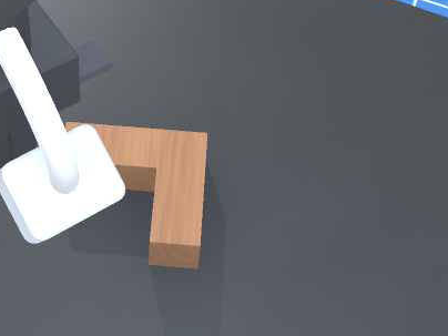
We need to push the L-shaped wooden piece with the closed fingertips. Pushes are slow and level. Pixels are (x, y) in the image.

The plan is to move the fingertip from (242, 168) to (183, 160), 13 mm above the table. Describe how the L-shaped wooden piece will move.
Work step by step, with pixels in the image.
In the image, it goes mostly left.
The center of mass is at (149, 180).
The push's line passes above the center of mass.
Pushing left, above the center of mass, turns it counterclockwise.
Answer: It slides, and turns counterclockwise by about 20° (seen from above).
